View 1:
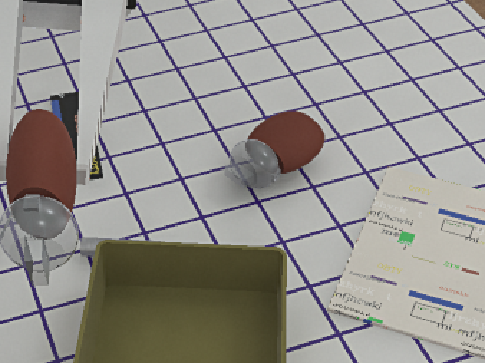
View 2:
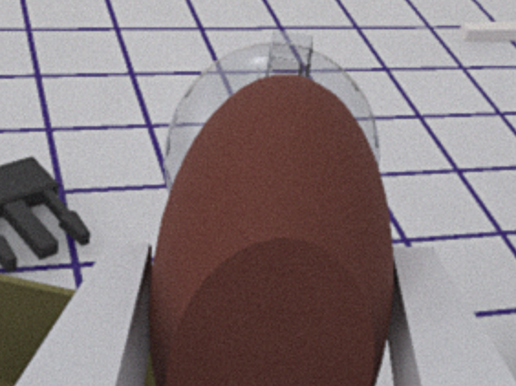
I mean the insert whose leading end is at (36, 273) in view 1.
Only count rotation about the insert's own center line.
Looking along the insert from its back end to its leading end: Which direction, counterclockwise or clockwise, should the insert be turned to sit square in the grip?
Counterclockwise

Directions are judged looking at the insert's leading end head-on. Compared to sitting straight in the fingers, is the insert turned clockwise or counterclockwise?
Counterclockwise

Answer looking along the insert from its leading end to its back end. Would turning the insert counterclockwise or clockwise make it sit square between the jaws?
Clockwise
